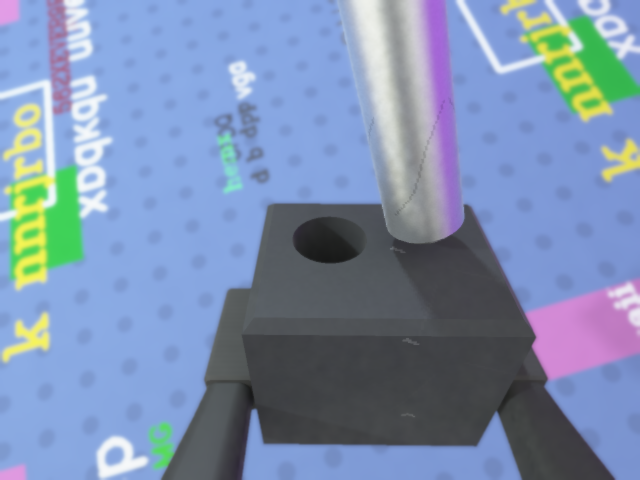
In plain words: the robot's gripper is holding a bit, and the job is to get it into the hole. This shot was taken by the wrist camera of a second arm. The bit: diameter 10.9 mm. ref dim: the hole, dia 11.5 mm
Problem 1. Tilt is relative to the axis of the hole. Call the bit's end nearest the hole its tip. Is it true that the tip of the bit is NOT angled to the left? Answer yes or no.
yes
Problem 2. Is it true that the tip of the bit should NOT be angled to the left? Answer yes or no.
no
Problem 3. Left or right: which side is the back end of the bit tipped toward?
Left
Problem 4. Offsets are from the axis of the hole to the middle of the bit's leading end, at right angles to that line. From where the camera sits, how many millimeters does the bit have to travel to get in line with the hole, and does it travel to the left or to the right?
13.9 mm, to the left
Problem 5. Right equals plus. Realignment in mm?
-13.9 mm
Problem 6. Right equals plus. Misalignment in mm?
13.9 mm
